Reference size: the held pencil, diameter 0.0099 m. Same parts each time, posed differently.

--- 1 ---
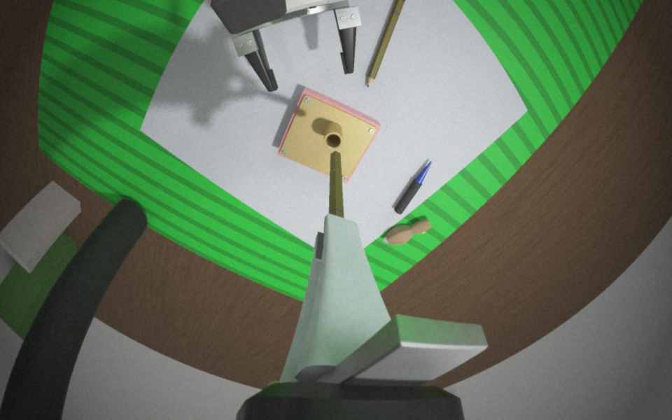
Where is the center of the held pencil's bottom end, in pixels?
(335, 150)

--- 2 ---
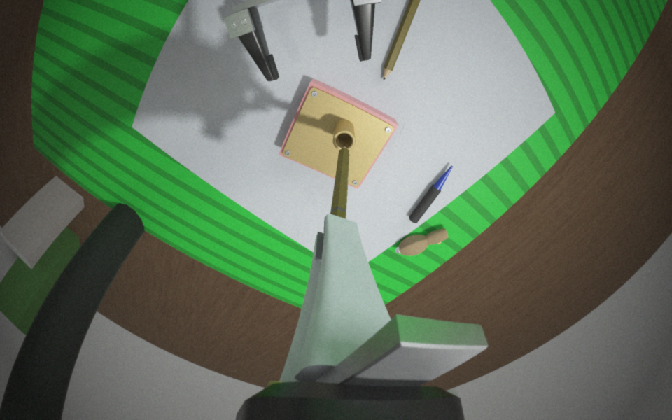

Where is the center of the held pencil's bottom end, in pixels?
(344, 146)
